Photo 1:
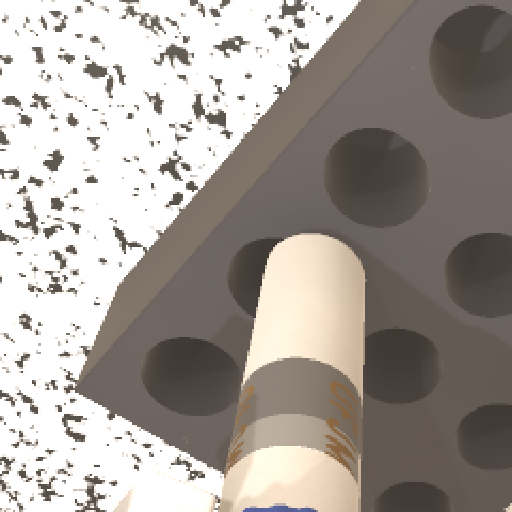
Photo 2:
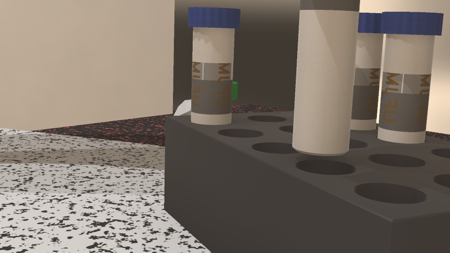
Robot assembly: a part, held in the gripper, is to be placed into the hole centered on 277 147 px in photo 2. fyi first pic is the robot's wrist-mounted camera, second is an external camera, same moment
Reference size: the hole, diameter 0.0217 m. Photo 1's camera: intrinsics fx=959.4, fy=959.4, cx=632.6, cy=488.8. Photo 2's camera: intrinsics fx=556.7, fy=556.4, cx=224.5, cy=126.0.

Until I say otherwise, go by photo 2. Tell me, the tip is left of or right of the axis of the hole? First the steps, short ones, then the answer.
Tip at (320, 150), hole at (277, 147)
Gap along the axis ≈ 4.0 mm
Pushed straight in, it lands at (319, 160)
Its miss has a component of 42.4 px right
Scale that way ≈ 2.59 px/mm
Offset = 42.4 / 2.59 = 16.4 mm
So: right
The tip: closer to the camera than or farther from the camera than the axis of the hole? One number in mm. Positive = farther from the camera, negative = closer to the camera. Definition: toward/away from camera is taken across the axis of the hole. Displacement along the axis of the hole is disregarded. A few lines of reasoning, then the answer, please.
Photo 2: tip at (320, 150), hole at (277, 147)
Photo 1: tip at (316, 275), hole at (376, 179)
Let g be the gap along the axis, d the offset away from photo 2's camera, and s the offset to the right in photo 2
s ≈ 16.4 mm
In photo 2 it looks -0.1 mm out along the axis: 0.98 g + 0.21 d - 0.01 s = -0.1
In photo 1 it looks -12.7 mm across the axis (right is positive): 0.95 d + 0.3 s = -12.7
Solving: g = 4.0 mm, d = -18.5 mm
So: -18.5
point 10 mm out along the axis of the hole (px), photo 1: (376, 198)
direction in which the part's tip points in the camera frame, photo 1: [-0.20, -0.63, 0.75]
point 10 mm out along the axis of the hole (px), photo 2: (278, 123)
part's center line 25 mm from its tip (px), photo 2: (324, 83)
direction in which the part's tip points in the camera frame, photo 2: [-0.03, 0.98, 0.18]
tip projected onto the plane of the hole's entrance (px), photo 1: (317, 267)
